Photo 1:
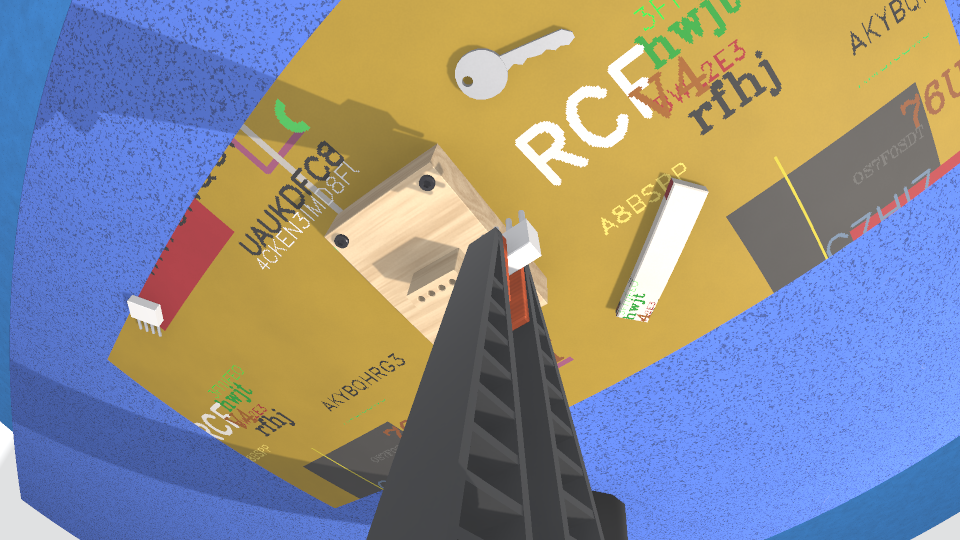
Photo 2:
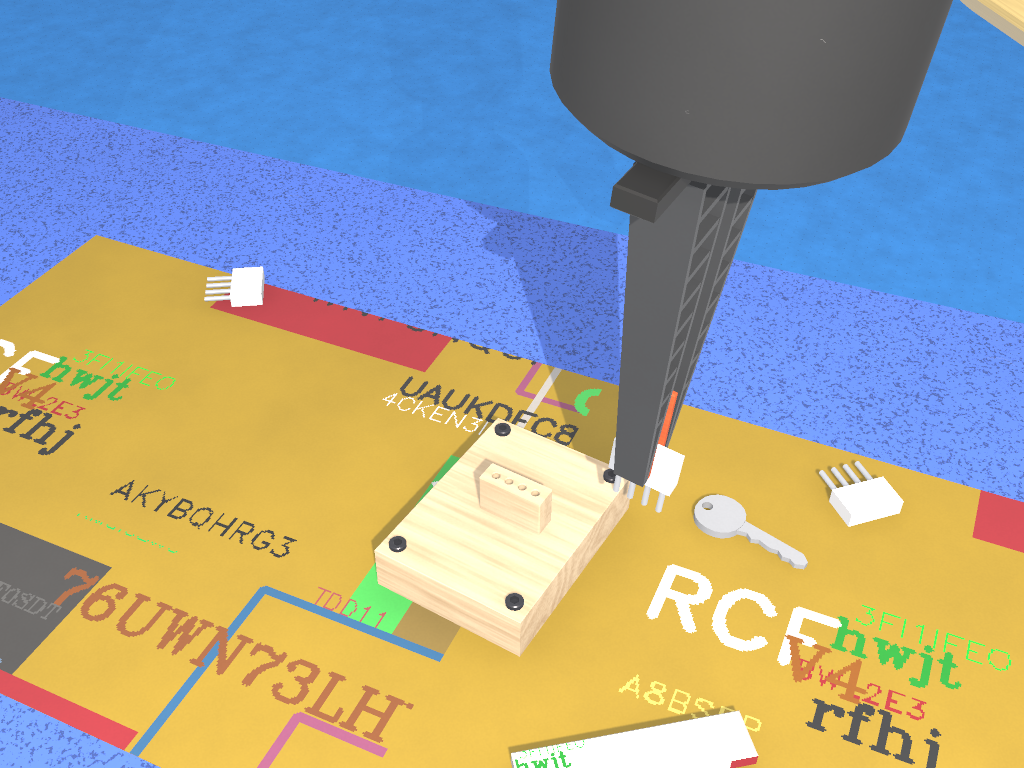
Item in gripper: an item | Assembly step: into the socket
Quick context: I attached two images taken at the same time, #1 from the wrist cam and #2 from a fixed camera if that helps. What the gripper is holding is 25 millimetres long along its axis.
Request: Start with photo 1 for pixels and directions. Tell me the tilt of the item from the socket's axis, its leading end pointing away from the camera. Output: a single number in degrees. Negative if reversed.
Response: 3
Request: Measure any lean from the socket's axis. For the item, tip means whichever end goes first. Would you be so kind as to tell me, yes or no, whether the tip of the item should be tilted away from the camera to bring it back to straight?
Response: No
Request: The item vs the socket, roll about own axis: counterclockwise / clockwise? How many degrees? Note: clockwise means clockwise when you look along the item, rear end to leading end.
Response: Counterclockwise, 1°
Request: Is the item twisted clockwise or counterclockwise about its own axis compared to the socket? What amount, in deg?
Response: Counterclockwise, 1°
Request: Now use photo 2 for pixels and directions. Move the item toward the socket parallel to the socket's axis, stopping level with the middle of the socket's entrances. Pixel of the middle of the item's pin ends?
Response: [636, 507]
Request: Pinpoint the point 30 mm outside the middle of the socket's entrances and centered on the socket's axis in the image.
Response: [516, 416]
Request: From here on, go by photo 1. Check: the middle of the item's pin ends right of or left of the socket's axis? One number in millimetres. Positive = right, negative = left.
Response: 18.5
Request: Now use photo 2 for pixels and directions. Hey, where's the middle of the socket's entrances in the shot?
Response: [515, 483]
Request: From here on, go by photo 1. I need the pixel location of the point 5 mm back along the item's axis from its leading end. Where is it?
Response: [502, 232]
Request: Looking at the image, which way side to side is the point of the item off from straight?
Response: Left
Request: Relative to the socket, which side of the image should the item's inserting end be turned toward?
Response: Right
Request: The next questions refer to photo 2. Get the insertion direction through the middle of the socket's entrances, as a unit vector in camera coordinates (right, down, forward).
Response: [-0.01, 0.76, 0.64]
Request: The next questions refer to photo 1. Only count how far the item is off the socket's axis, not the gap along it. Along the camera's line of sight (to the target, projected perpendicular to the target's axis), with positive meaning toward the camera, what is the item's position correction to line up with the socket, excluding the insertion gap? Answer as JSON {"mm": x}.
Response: {"mm": -35.9}
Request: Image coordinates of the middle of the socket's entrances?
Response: [436, 290]
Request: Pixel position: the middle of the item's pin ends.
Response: [502, 224]
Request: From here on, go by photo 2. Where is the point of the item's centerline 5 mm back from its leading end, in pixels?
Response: [639, 489]
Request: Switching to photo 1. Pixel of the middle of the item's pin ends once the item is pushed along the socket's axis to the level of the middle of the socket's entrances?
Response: [502, 219]
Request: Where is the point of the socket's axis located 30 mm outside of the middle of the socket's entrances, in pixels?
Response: [422, 348]
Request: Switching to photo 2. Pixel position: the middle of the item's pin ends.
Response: [637, 499]
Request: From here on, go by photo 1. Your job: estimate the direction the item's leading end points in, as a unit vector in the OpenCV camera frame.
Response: [0.00, -0.56, 0.83]
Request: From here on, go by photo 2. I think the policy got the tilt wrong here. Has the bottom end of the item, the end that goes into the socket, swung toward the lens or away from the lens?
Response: away
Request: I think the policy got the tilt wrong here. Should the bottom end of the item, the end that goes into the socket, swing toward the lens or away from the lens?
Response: toward
